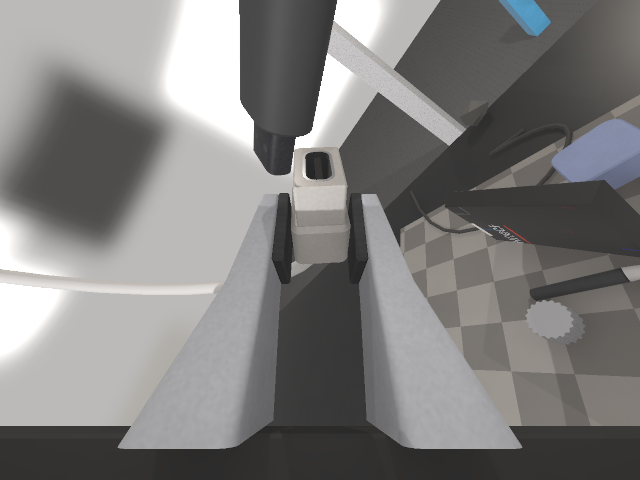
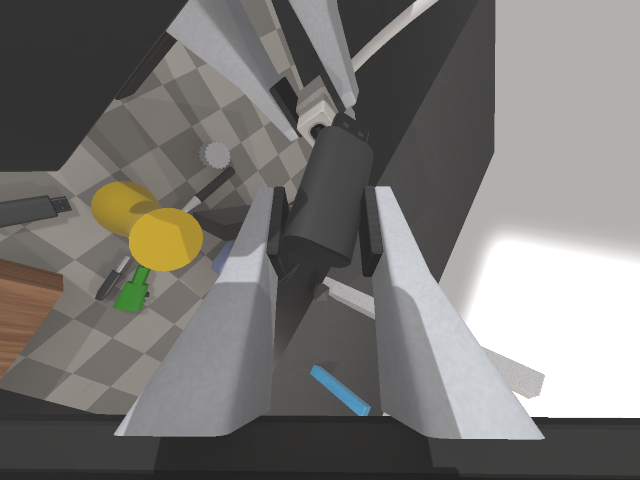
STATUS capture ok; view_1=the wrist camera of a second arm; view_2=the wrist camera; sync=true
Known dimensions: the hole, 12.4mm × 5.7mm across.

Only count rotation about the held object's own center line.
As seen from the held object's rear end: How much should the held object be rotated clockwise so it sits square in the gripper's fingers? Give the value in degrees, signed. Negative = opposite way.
-27
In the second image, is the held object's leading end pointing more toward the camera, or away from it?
Away
